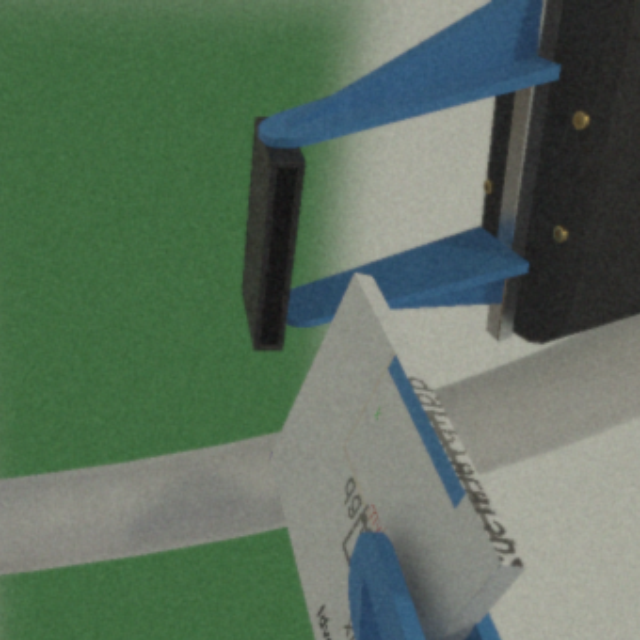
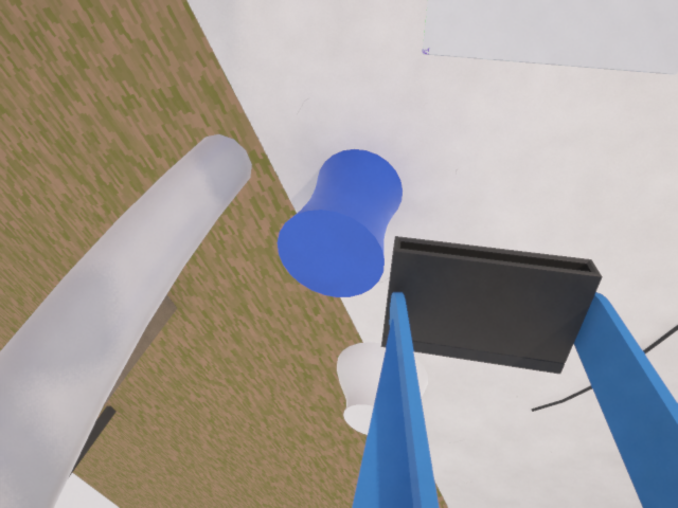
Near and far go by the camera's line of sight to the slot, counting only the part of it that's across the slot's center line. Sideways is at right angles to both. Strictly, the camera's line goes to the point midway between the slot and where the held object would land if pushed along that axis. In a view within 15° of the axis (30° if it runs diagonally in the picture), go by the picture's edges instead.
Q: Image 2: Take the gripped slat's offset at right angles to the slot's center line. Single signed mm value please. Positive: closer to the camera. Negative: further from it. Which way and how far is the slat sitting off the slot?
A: 2.7
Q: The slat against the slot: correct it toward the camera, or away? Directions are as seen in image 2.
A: away
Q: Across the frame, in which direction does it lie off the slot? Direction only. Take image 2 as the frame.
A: left
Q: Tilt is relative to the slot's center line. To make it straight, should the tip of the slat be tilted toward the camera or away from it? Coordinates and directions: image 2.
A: The tip should be tilted 3° toward the camera.
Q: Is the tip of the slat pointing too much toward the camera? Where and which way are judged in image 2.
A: No
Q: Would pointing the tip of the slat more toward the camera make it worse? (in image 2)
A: No
